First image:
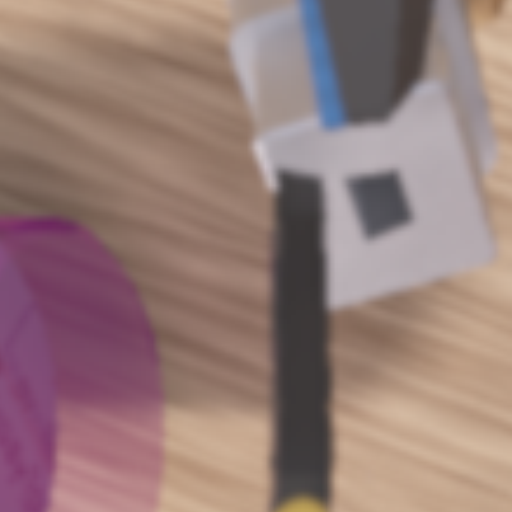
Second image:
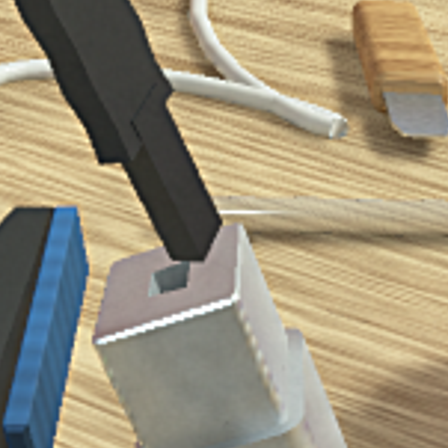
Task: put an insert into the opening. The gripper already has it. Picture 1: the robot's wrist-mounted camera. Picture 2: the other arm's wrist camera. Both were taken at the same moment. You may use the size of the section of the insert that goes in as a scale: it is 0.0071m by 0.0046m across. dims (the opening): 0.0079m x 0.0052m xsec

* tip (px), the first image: [297, 203]
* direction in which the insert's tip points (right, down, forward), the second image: [0.33, 0.75, 0.57]
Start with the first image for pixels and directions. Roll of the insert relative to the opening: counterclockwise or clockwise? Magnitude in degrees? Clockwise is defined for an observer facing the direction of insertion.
21° clockwise
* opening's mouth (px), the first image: [380, 203]
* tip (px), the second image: [196, 244]
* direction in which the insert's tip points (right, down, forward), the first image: [0.03, -0.57, 0.82]
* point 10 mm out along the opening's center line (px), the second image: [139, 210]
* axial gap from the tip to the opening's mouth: 6.3 mm
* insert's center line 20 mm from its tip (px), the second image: [128, 107]
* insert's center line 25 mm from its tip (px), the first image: [298, 325]
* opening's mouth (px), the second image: [169, 278]
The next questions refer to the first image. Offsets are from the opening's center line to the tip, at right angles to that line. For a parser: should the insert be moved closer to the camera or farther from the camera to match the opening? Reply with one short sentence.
It should be moved farther from the camera.
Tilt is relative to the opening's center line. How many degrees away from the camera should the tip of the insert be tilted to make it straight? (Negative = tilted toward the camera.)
-10°
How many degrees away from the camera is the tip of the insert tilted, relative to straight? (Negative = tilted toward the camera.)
10°
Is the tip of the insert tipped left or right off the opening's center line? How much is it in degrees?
1° right
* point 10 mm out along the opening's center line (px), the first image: [388, 263]
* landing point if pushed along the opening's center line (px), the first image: [294, 165]
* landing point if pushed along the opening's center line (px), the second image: [215, 289]
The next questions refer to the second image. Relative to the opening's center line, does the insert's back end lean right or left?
left
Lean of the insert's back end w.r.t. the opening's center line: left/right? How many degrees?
3° left
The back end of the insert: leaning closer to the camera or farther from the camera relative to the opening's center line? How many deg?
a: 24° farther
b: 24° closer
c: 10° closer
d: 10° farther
c
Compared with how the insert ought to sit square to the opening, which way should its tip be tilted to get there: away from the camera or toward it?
Toward it
